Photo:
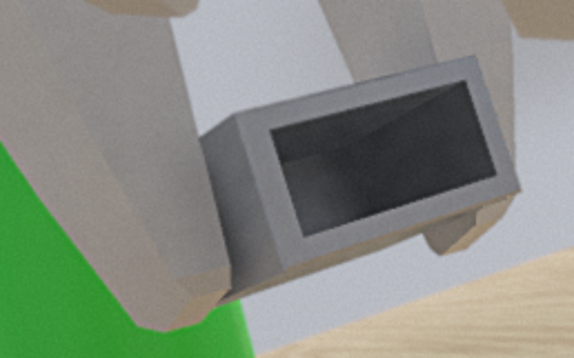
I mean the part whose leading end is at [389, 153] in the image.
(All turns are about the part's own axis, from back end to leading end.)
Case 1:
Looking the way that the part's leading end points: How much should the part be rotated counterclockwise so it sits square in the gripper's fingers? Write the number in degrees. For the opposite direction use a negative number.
4
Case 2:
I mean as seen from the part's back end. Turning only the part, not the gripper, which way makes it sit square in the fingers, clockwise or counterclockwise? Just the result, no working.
Counterclockwise
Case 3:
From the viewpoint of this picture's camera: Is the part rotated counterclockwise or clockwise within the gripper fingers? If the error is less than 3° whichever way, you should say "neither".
Counterclockwise
